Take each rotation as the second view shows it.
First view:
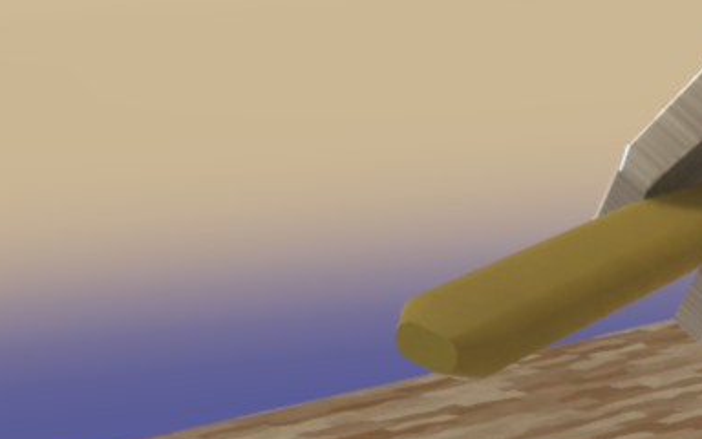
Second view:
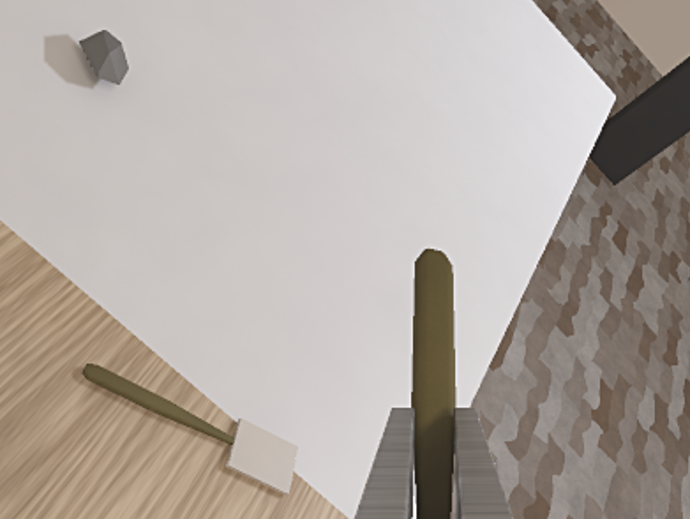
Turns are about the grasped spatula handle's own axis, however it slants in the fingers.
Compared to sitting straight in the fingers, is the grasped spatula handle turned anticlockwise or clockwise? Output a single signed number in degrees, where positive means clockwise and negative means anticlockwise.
18

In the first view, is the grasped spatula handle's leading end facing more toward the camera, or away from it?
toward

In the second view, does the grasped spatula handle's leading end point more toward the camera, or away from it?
away
